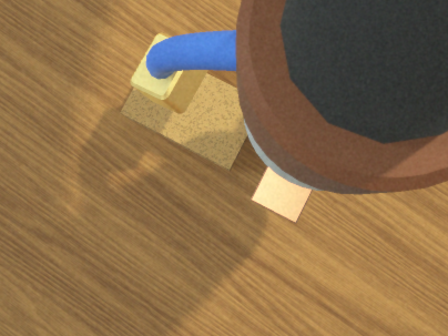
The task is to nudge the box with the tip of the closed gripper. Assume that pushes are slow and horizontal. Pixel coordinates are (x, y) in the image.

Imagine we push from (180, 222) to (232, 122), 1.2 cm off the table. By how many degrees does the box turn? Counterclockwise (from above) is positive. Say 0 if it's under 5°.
37
